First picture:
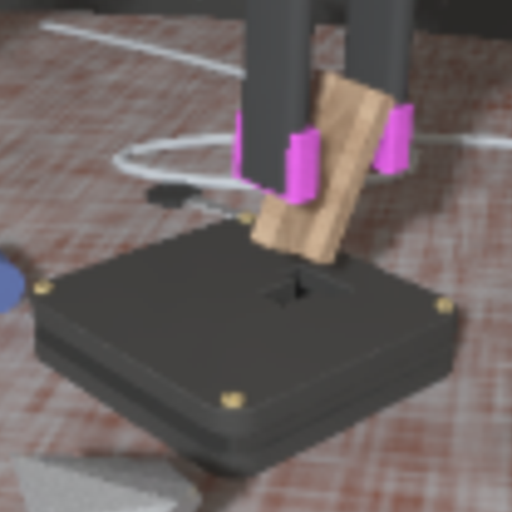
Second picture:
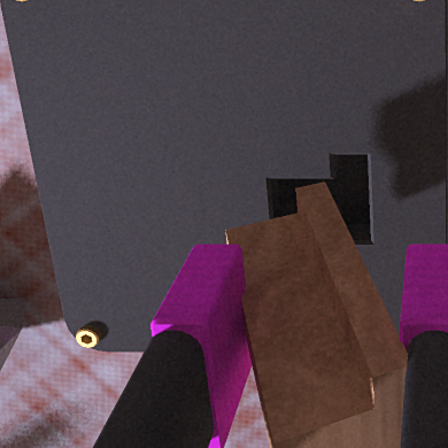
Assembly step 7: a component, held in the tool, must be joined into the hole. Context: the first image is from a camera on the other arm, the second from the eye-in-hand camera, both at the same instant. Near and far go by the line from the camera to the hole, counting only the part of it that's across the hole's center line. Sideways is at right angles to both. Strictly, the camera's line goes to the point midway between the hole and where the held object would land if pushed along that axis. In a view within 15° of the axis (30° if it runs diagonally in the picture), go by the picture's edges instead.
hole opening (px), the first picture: (299, 286)
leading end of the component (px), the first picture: (283, 247)
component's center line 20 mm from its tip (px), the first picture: (310, 179)
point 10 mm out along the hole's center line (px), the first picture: (299, 254)
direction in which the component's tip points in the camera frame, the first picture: [-0.38, 0.90, 0.23]
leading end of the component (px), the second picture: (278, 234)
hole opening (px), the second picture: (320, 199)
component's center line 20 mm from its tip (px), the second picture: (301, 301)
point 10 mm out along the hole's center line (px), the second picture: (311, 226)
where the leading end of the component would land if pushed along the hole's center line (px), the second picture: (293, 198)
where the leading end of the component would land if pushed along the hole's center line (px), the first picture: (283, 292)
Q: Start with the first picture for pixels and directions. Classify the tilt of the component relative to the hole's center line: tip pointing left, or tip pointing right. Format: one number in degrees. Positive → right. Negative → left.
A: -19
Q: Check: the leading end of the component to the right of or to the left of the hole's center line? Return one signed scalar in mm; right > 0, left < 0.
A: -4.5
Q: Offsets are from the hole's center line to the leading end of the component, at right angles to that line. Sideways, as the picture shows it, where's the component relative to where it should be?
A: Too far left
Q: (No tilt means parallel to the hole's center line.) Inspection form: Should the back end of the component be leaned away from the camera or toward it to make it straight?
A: The back end should be leaned 14° toward the camera.
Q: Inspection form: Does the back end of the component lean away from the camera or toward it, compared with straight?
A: The back end leans 14° away from the camera.
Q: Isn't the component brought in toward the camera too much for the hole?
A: Yes
